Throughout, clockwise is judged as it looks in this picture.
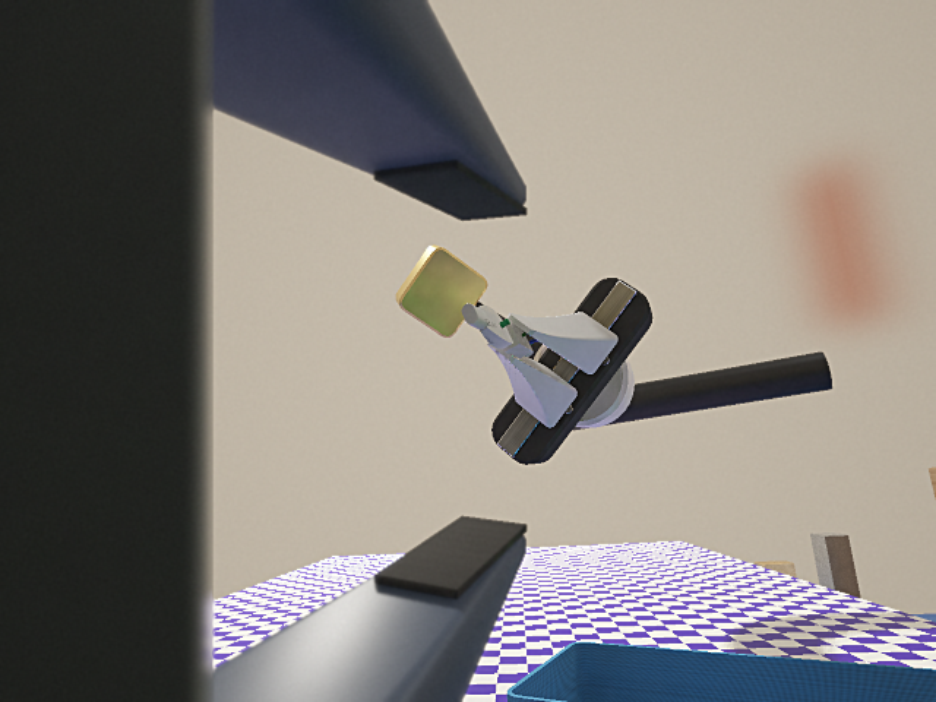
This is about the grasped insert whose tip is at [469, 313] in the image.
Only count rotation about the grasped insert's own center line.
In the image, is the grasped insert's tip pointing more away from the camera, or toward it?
Toward

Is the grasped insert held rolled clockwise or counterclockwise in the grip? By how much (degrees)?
Clockwise, 26 deg

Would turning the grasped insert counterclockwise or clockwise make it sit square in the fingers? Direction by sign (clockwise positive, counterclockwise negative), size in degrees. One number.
-26
